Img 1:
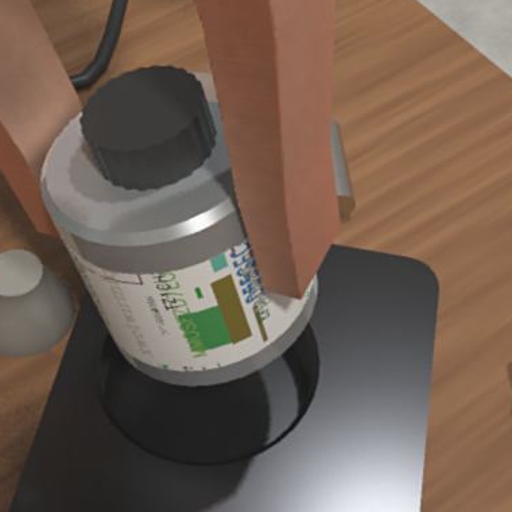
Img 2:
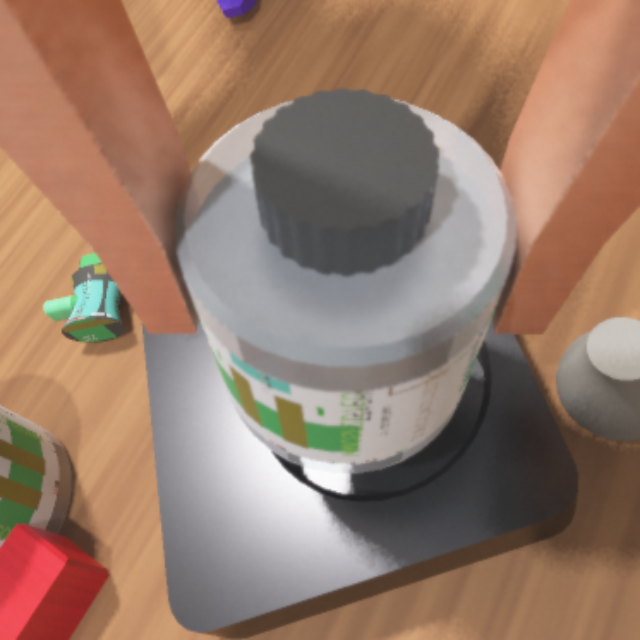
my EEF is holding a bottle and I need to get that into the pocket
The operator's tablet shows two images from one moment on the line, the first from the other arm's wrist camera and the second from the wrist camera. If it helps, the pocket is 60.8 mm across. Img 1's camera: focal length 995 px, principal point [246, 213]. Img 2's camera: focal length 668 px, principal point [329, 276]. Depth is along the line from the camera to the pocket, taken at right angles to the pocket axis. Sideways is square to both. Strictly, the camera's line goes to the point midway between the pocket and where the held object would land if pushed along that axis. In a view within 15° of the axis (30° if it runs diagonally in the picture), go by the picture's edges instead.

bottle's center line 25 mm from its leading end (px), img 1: [191, 238]
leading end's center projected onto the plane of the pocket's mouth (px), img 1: [213, 346]
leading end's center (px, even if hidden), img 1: [214, 300]
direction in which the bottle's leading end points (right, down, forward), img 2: [0.02, 0.54, 0.84]
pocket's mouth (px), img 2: [368, 378]
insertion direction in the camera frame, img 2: [0.28, 0.51, 0.81]
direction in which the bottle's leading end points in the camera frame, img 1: [0.21, 0.68, 0.71]
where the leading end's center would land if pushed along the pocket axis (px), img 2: [368, 394]
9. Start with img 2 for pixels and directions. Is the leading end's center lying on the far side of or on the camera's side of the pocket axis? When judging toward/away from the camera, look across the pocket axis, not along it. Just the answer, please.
camera's side
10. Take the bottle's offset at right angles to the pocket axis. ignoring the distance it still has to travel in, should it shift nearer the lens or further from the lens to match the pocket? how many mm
further from the lens, 4.0 mm
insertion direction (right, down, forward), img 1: [-0.03, 0.61, 0.79]
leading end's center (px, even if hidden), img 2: [344, 356]
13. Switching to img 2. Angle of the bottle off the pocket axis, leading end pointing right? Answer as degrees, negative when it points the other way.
-13
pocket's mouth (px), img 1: [206, 358]
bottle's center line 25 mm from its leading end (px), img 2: [344, 302]
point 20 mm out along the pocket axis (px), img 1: [206, 321]
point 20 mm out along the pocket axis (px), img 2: [349, 346]
